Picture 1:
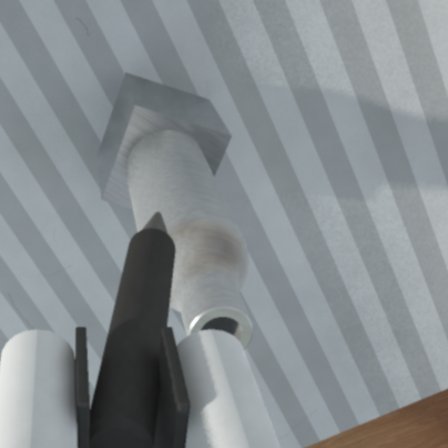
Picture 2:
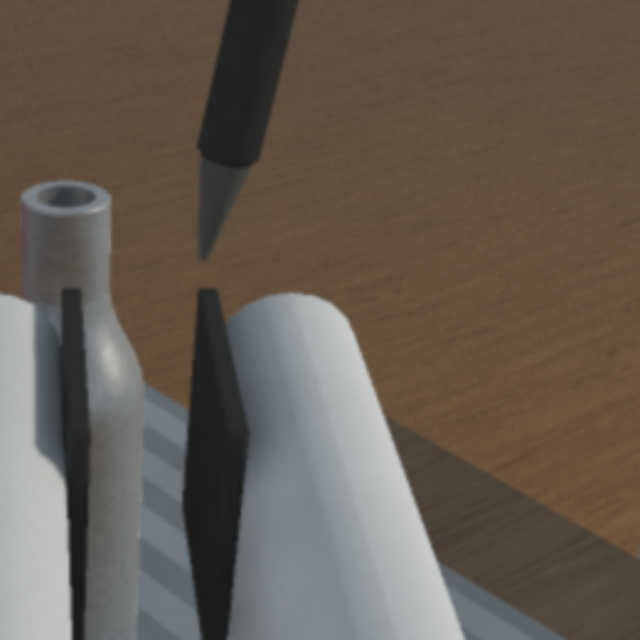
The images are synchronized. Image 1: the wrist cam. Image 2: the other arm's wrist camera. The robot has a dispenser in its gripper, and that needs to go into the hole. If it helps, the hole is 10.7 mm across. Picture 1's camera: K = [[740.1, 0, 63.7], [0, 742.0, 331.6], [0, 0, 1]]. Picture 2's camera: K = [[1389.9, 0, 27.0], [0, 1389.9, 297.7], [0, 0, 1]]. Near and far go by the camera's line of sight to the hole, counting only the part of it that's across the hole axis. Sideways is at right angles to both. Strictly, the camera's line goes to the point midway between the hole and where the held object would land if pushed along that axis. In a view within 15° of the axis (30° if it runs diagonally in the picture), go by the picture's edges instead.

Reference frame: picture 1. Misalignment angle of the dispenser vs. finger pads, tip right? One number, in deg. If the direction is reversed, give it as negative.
10
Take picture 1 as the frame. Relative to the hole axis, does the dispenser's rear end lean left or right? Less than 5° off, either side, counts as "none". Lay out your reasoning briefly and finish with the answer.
Tip at (157, 215)
50 mm back along its center line: (136, 336)
If it were straight, that would be at (190, 336)
The difference has a component of 51.2 px left
At about 6.09 px/mm, that's 51.2 / 6.09 = 8.4 mm
Its rear end leans asin(8.4 / 50) = 10° that way, so its tip points right
Final answer: Left
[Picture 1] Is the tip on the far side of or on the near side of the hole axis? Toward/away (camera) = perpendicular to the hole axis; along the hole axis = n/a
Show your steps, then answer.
Picture 1: tip at (157, 215), hole at (220, 335)
Picture 2: tip at (202, 258), hole at (65, 196)
Let g be the gap along the axis, d the offset away from picture 1's camera, and s the offset to the right in picture 1
s ≈ -5.7 mm
In picture 1 it looks -29.5 mm out along the axis: 0.57 g + 0.82 d + 0.02 s = -29.5
In picture 2 it looks -9.6 mm out along the axis: 0.93 g + 0.32 d - 0.16 s = -9.6
Solving: g = 1.4 mm, d = -36.8 mm
Final answer: Near side
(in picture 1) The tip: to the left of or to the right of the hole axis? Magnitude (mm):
Left, 5.7 mm
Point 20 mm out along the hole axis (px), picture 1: (236, 383)
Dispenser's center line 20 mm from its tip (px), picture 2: (231, 136)
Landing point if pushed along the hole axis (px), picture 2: (202, 267)
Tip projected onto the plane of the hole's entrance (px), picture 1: (157, 212)
